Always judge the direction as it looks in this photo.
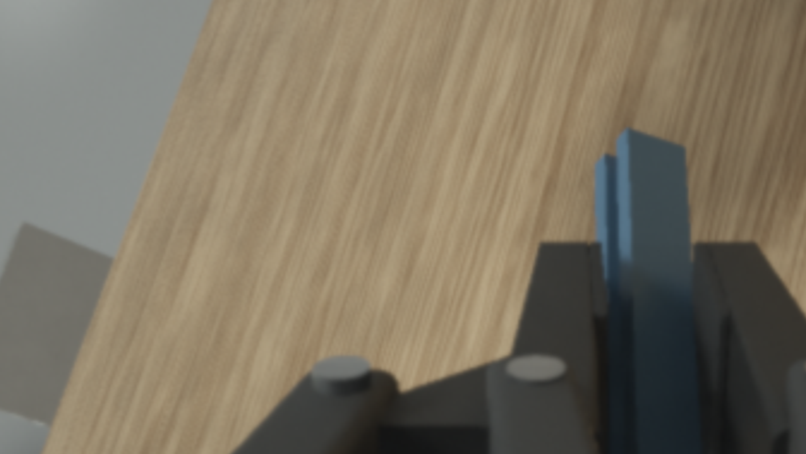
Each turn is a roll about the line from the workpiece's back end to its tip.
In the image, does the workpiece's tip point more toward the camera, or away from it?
Away
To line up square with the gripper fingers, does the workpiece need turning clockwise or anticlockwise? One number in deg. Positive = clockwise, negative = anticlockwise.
-27
